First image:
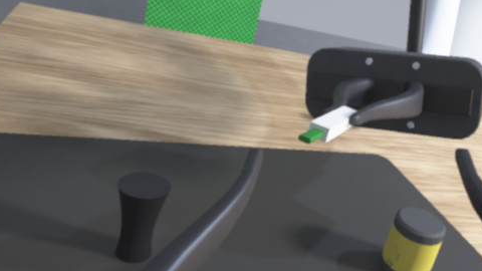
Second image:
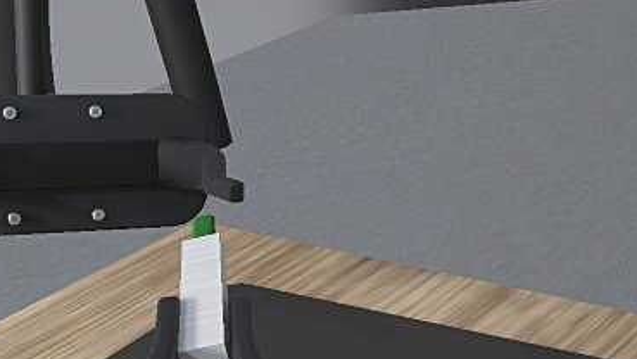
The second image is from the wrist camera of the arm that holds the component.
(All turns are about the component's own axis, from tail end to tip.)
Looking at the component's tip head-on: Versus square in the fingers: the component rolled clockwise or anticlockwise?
Clockwise
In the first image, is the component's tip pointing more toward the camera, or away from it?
Toward
